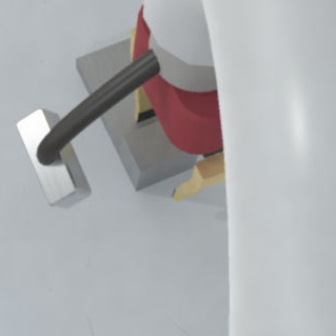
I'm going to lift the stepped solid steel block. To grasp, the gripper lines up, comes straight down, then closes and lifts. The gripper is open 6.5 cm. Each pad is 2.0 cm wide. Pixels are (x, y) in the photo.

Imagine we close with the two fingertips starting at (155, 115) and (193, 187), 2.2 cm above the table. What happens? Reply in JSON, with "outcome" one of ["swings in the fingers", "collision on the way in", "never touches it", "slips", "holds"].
{"outcome": "holds"}
